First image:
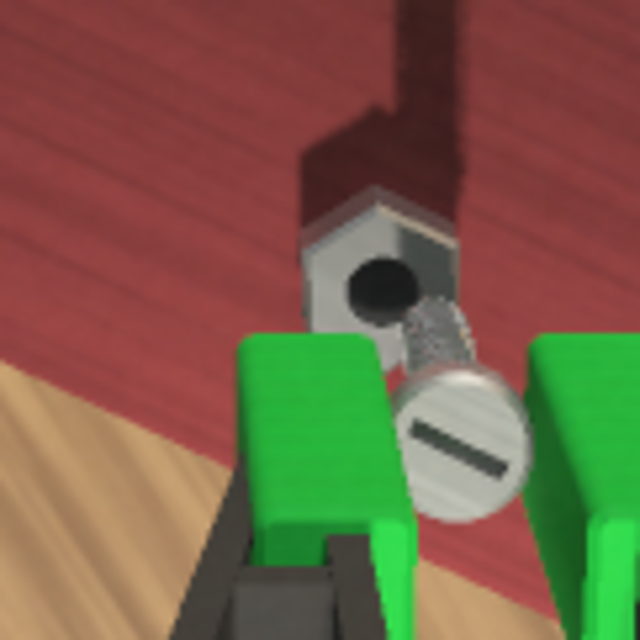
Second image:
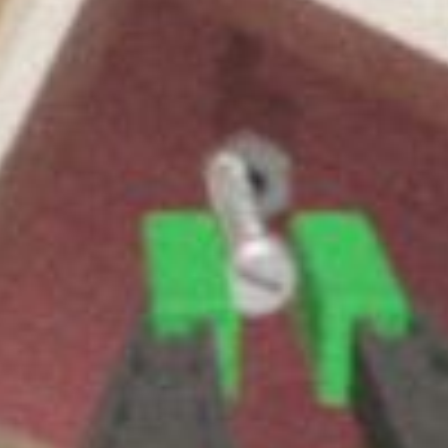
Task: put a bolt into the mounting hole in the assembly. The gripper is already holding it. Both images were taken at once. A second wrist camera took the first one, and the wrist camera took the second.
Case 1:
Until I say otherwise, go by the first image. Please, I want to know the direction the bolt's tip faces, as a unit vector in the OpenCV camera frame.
[0.05, -0.19, 0.98]
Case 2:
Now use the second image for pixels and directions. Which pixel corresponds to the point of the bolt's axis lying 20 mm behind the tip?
[251, 258]
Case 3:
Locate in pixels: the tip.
[224, 171]
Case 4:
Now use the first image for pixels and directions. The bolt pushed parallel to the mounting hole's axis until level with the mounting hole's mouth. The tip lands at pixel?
[432, 325]
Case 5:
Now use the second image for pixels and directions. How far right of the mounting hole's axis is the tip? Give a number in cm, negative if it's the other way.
-0.22
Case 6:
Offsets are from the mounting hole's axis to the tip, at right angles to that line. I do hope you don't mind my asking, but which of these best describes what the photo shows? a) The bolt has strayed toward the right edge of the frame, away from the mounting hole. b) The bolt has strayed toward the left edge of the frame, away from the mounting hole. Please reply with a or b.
b
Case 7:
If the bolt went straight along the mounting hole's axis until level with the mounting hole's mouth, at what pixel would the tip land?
[224, 169]
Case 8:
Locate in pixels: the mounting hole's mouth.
[249, 185]
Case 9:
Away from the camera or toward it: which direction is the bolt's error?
Toward the camera.
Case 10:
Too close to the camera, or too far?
Too close.
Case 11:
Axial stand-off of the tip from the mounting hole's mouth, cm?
0.09 cm
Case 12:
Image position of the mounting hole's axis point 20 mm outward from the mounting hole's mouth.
[271, 257]
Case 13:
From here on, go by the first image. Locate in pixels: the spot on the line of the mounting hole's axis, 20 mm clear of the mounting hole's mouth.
[409, 413]
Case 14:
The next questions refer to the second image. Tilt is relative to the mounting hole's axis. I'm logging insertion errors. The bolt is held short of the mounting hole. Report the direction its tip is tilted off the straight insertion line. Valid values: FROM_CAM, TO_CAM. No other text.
TO_CAM
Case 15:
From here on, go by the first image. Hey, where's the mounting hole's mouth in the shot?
[382, 292]
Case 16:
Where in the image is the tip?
[434, 330]
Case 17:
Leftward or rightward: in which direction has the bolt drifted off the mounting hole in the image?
Rightward
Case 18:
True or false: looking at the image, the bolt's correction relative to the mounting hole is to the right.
False
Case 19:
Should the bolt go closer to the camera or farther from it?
Closer
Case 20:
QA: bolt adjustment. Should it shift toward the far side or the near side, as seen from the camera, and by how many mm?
Near side, 2.7 mm
